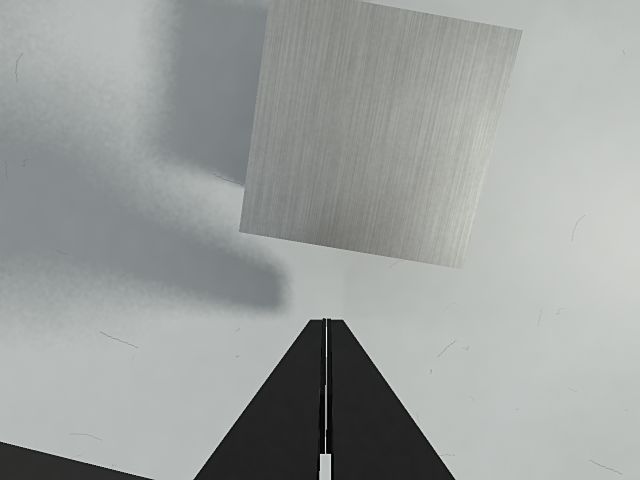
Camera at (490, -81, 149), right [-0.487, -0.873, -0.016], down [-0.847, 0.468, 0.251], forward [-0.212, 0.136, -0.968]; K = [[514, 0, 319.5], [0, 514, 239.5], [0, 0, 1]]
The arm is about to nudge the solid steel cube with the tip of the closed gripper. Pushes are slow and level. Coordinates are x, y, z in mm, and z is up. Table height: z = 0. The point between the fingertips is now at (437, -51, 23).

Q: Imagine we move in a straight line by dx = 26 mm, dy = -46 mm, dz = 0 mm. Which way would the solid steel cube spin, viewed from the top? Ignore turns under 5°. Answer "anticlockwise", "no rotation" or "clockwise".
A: anticlockwise

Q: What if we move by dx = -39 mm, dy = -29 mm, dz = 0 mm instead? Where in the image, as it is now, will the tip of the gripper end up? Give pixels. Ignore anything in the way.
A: (488, 409)

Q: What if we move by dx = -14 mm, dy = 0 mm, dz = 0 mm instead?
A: (351, 382)

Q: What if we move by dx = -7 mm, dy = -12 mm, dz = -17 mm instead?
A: (373, 317)
